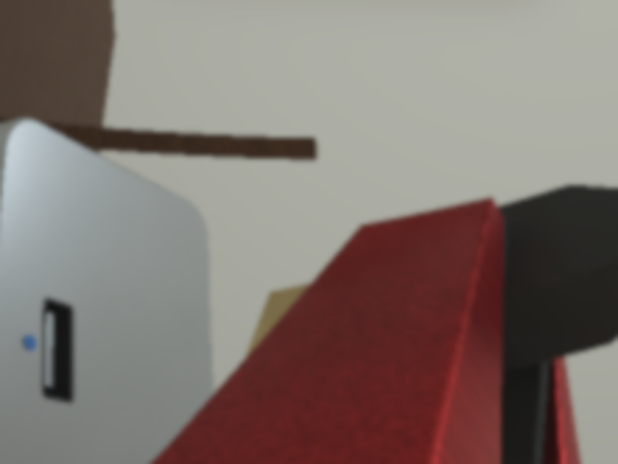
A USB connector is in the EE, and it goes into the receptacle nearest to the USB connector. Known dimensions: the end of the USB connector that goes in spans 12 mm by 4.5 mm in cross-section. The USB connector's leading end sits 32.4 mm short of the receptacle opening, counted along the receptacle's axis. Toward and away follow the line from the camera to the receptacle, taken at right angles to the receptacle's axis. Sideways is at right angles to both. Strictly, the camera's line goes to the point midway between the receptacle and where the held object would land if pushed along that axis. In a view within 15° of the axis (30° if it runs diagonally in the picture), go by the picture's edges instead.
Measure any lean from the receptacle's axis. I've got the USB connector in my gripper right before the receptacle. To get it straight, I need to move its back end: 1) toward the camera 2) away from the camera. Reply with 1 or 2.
1

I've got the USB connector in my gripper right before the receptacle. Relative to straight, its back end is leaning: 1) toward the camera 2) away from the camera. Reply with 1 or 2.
2

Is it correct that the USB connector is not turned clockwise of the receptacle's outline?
No

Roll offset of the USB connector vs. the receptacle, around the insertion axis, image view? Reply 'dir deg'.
cw 37

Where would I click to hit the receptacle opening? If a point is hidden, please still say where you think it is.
(57, 350)

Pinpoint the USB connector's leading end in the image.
(265, 340)

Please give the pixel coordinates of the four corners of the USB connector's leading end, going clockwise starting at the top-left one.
(268, 290), (287, 318), (262, 392), (240, 363)

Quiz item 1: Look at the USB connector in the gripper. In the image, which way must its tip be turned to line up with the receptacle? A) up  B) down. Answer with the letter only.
A

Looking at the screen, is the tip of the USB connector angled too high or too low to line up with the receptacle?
Too low

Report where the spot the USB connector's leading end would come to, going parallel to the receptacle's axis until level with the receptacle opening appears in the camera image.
(54, 355)

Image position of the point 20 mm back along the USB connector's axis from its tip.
(432, 304)

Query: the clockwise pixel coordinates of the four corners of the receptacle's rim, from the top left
(45, 300), (71, 308), (71, 400), (44, 394)

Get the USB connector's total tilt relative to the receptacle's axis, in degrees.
4
